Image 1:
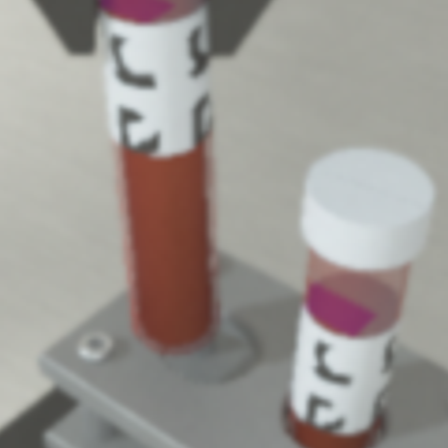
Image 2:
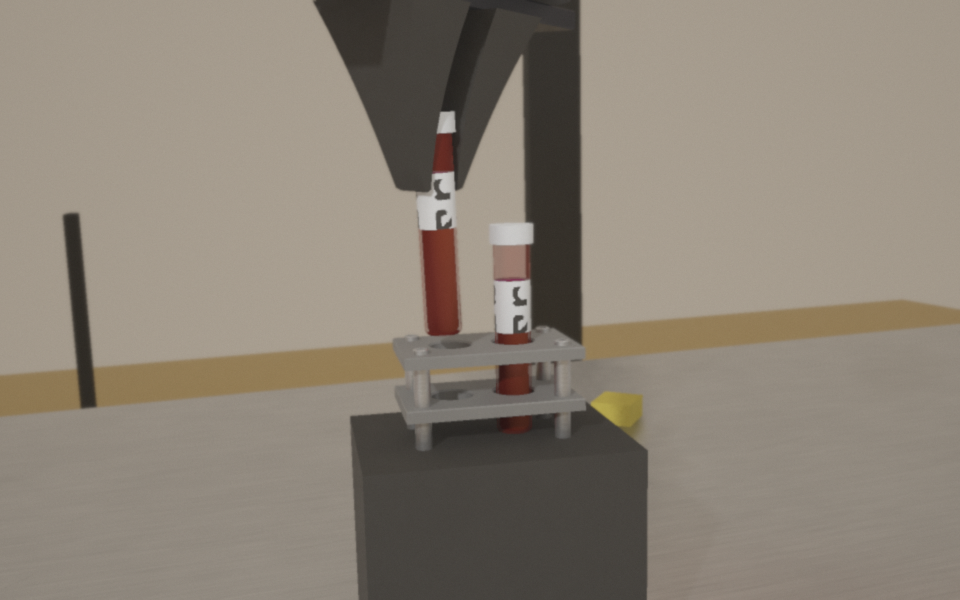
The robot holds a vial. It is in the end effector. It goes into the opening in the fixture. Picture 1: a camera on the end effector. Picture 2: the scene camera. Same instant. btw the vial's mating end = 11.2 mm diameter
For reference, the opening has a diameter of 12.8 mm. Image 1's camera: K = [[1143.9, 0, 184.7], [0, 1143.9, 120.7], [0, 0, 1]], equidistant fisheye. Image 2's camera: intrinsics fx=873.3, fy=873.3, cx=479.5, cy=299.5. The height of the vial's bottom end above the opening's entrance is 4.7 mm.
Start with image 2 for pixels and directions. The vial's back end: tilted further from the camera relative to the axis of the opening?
No
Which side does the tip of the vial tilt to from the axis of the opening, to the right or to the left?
Right
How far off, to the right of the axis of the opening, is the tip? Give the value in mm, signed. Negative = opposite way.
-2
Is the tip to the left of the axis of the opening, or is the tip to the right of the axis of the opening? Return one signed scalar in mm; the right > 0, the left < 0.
-2
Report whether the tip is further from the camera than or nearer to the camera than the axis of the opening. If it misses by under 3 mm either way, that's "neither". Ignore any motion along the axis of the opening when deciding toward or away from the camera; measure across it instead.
Nearer
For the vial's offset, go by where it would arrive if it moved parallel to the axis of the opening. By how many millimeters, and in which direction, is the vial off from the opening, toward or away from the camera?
4 mm toward the camera
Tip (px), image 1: (176, 327)
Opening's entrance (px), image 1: (212, 345)
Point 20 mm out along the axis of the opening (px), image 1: (217, 228)
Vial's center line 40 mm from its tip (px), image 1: (157, 61)
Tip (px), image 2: (443, 332)
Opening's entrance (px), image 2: (450, 344)
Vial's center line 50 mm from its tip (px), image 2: (433, 164)
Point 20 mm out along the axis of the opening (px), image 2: (449, 279)
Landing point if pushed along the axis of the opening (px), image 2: (444, 347)
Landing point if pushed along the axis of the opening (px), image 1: (176, 352)
